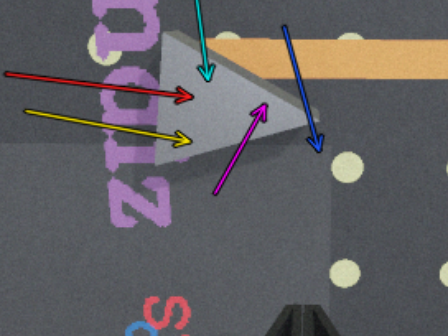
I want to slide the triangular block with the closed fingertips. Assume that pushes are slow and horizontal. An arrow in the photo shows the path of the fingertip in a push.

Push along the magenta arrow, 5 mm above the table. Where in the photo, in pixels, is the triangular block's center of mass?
[218, 102]

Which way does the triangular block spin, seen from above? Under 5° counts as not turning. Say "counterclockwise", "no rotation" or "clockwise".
counterclockwise
